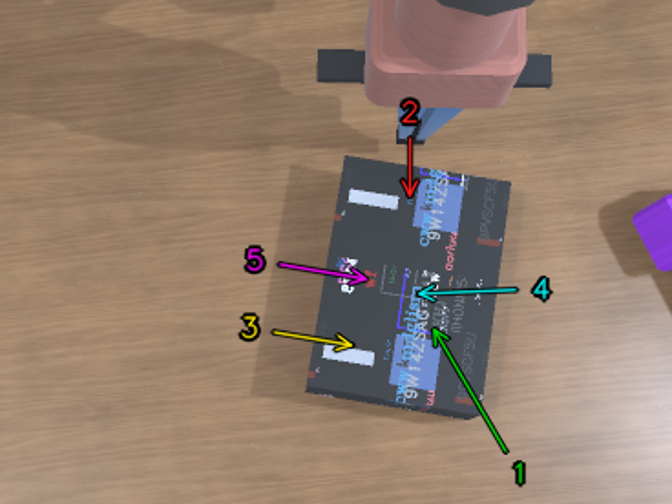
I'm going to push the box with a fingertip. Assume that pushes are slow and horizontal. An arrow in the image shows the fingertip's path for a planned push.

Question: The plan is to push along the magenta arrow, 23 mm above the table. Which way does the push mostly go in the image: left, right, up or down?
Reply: right

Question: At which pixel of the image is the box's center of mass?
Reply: (406, 288)

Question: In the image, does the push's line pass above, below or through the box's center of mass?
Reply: Through it

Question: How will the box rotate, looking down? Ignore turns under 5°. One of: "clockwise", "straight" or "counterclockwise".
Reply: straight
